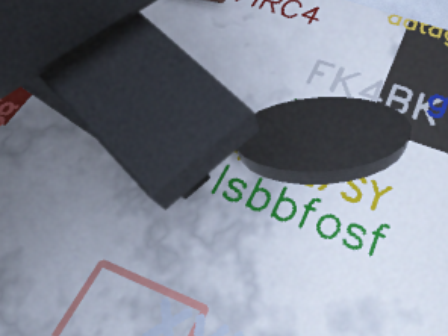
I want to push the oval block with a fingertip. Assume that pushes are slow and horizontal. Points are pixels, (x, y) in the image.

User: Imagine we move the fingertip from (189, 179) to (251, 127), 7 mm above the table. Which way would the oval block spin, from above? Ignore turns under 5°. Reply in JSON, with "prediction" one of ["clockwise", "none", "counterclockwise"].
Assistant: {"prediction": "clockwise"}
